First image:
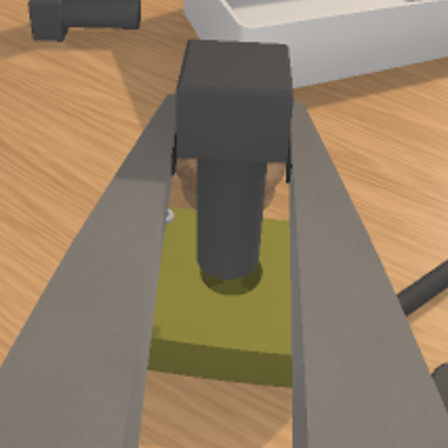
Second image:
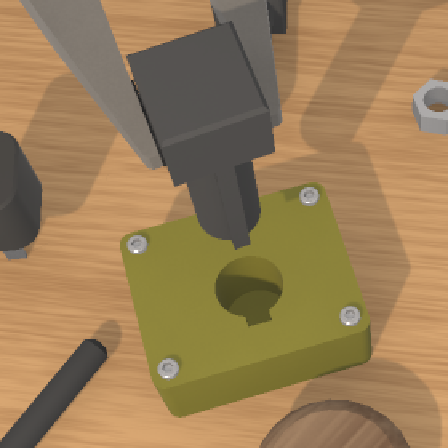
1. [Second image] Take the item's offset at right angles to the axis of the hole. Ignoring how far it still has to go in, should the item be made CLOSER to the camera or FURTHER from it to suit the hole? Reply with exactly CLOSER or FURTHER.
CLOSER

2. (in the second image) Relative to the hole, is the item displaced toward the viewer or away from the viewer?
Away from the viewer

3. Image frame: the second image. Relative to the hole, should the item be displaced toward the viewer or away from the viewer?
Toward the viewer

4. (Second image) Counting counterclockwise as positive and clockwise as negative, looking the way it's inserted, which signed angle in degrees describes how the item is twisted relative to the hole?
5°

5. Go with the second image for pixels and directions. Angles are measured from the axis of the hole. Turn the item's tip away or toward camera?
toward
